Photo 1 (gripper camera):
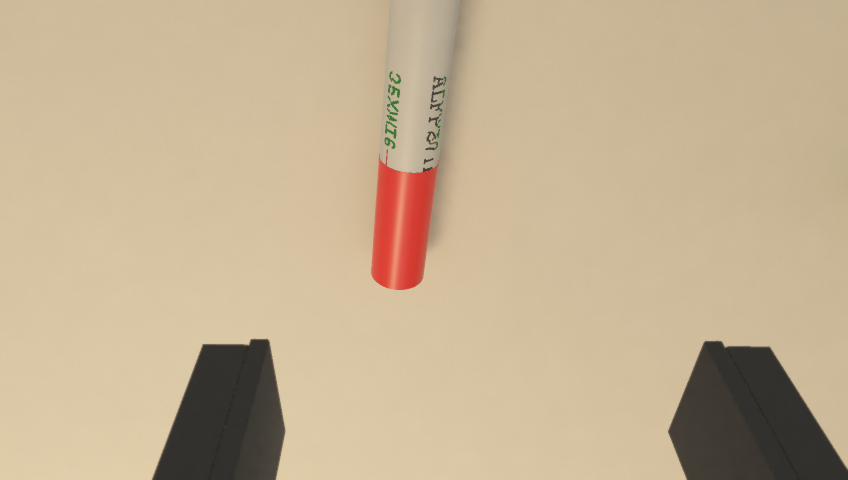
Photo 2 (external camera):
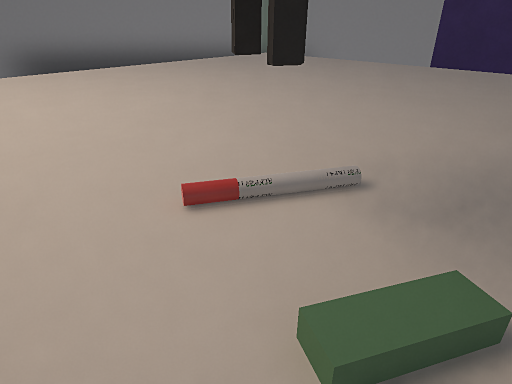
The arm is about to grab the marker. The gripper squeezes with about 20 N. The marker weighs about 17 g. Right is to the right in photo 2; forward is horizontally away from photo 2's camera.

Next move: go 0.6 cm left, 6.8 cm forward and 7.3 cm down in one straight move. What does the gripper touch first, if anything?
Nothing
